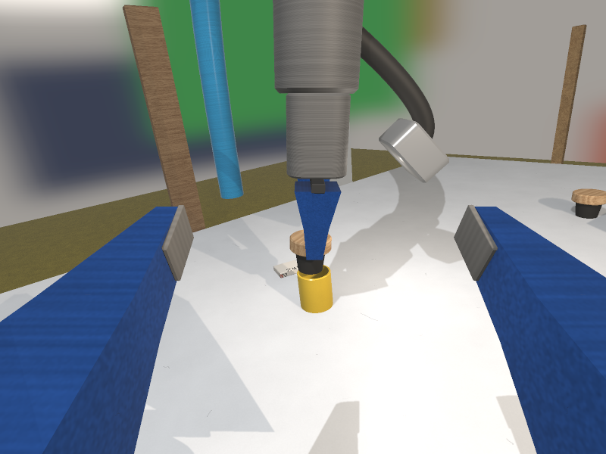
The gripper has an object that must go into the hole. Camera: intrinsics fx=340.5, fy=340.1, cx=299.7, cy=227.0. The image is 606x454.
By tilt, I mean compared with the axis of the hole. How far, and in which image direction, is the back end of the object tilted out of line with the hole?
6° to the right

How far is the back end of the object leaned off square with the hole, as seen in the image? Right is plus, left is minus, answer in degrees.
6°

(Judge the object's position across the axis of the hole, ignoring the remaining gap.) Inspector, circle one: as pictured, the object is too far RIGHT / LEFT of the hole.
Left

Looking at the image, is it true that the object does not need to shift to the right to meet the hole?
No

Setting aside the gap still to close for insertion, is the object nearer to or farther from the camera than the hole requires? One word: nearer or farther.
farther

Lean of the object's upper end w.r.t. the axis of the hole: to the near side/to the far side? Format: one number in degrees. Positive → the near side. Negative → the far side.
+1
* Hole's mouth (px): [313, 271]
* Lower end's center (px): [310, 268]
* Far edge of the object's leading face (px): [309, 263]
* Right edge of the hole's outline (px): [328, 269]
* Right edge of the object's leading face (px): [322, 268]
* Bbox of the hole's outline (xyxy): [298, 264, 328, 278]
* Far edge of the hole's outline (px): [312, 264]
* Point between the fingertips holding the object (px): [313, 247]
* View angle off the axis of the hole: 62°
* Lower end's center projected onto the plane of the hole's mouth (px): [310, 269]
